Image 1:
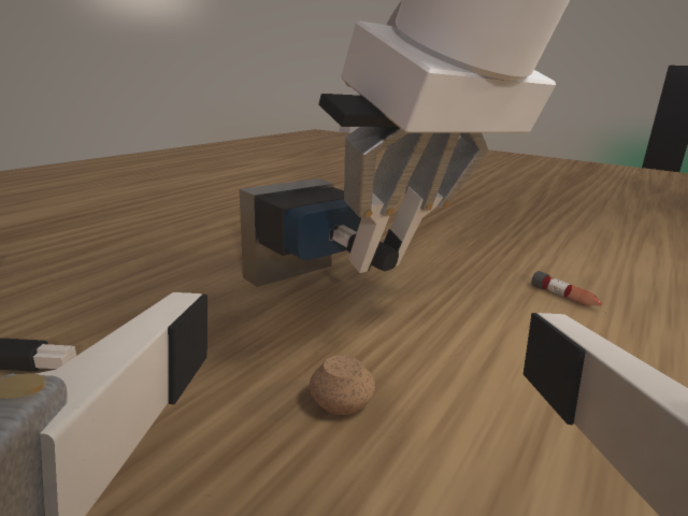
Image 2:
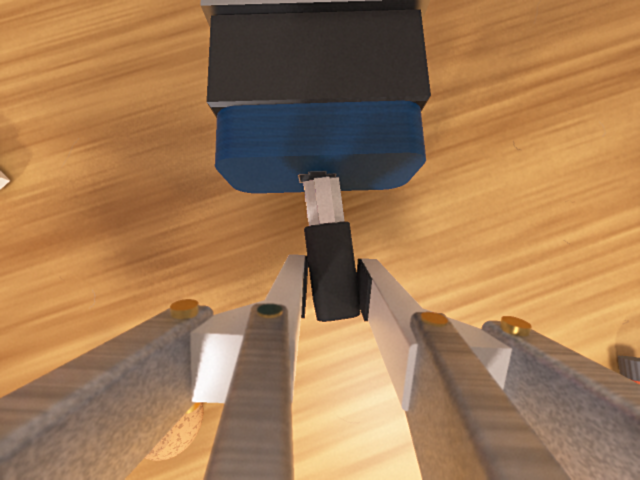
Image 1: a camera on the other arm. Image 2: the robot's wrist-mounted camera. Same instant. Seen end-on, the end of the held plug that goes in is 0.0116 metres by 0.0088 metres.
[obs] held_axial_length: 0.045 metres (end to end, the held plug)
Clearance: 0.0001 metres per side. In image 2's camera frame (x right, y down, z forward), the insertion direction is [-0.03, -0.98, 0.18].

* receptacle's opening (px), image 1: (336, 233)
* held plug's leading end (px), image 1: (339, 233)
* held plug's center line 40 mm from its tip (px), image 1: (384, 257)
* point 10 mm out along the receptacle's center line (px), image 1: (346, 237)
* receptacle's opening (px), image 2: (317, 178)
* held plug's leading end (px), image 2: (320, 180)
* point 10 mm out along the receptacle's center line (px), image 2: (318, 206)
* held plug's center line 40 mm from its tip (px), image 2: (335, 298)
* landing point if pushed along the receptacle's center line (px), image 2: (320, 177)
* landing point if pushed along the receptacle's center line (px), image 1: (338, 232)
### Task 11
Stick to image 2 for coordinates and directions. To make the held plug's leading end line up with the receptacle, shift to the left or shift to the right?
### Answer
left
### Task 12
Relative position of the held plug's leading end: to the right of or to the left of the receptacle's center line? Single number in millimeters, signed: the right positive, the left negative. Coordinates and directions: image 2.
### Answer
+1
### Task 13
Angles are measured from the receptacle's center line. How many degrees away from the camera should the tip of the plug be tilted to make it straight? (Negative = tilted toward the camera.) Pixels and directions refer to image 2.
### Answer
8.5°
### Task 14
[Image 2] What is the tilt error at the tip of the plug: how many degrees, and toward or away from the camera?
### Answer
8.5° toward the camera
